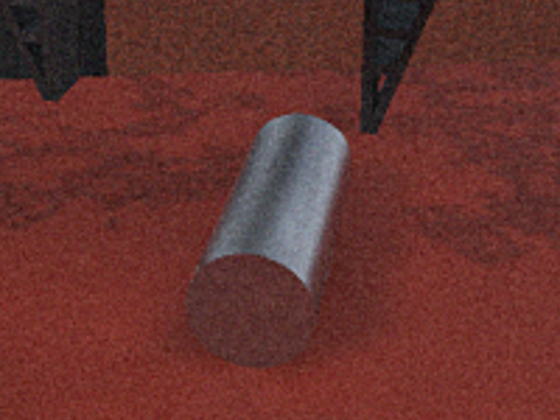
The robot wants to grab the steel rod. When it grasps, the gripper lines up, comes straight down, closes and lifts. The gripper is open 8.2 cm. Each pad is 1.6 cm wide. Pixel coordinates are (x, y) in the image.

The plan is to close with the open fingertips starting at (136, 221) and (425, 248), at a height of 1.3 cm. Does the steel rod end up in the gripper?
Yes
